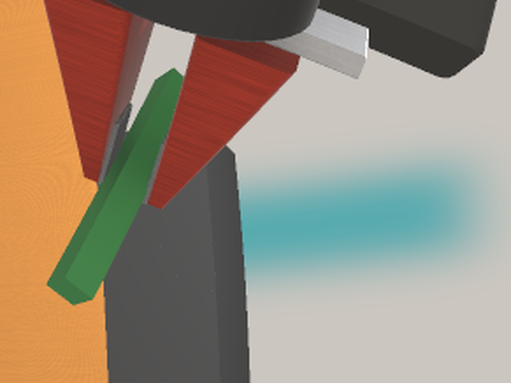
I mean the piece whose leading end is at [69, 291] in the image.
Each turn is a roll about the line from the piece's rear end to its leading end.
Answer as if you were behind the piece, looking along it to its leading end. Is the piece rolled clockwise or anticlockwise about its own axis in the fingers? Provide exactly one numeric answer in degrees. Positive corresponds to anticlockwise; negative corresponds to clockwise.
30
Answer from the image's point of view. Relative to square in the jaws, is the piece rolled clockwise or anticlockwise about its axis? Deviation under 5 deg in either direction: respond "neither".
Clockwise
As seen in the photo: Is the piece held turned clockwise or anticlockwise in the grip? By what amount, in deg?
Clockwise, 30 deg
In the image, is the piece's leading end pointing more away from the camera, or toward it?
Toward
